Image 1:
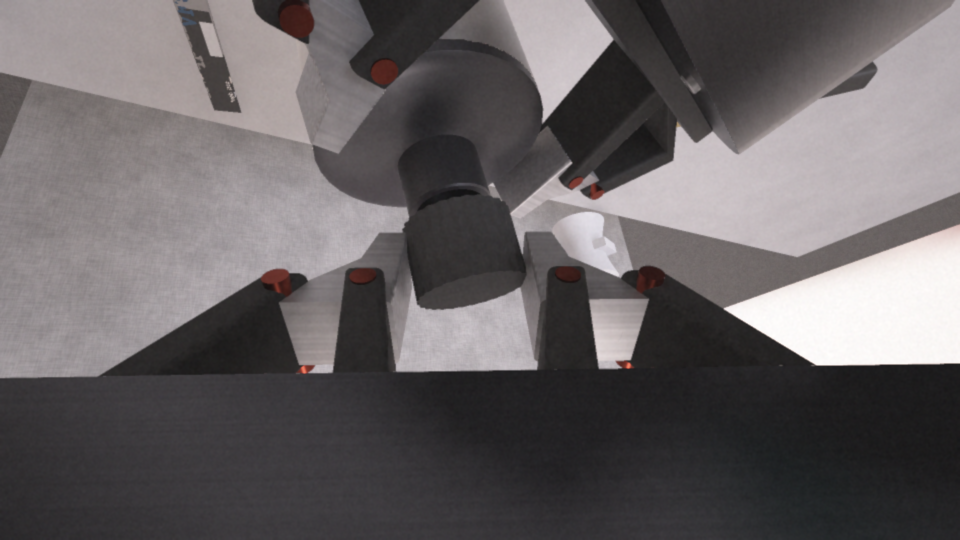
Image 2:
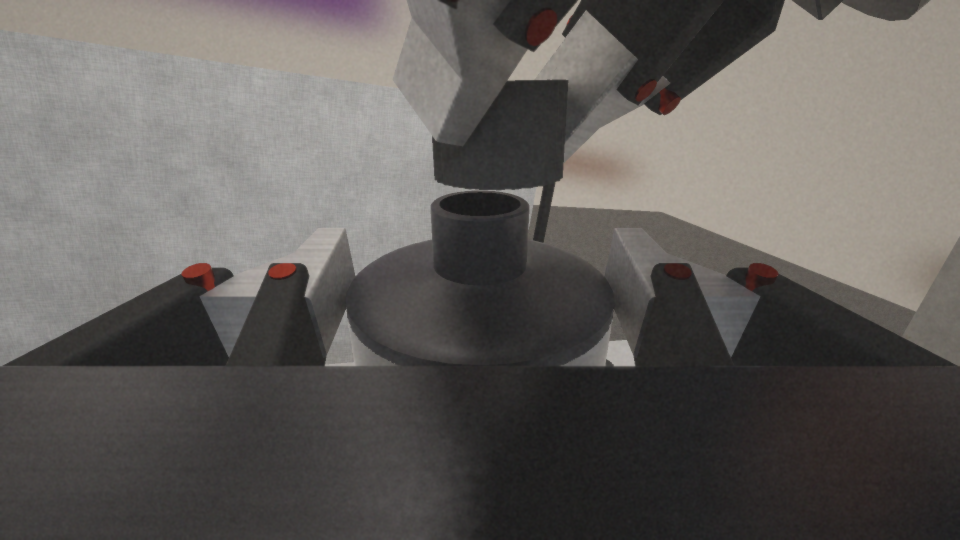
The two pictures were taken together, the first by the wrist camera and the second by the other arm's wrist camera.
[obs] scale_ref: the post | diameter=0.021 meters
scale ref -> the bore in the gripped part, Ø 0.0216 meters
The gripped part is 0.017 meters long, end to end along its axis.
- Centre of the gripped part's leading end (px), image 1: (456, 222)
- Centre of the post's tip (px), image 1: (450, 208)
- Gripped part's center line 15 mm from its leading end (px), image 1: (471, 282)
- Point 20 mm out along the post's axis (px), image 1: (470, 282)
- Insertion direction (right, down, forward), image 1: [-0.26, -0.91, 0.33]
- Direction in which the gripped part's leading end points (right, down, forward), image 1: [-0.24, -0.93, 0.30]
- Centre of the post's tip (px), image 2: (479, 203)
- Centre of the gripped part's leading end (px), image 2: (498, 176)
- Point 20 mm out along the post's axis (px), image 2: (479, 101)
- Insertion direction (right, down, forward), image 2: [0.00, 0.90, 0.43]
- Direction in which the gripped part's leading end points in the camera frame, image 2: [0.02, 0.92, 0.39]
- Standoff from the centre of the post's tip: 7 mm
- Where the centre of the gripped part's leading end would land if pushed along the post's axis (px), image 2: (497, 207)
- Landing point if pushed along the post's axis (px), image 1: (449, 198)
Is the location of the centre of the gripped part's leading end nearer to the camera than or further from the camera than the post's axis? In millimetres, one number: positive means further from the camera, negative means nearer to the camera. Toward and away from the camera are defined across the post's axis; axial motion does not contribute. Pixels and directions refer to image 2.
-3
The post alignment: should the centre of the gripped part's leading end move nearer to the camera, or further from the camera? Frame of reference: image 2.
Further
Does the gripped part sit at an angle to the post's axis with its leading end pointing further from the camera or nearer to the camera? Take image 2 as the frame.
Nearer
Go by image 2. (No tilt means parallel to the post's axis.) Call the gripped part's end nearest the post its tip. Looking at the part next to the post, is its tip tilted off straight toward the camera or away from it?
Its tip is tilted off toward the camera.
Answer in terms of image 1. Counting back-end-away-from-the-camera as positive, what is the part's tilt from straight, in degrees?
2.4 degrees
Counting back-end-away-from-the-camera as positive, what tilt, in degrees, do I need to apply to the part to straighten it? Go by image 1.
-2.4 degrees
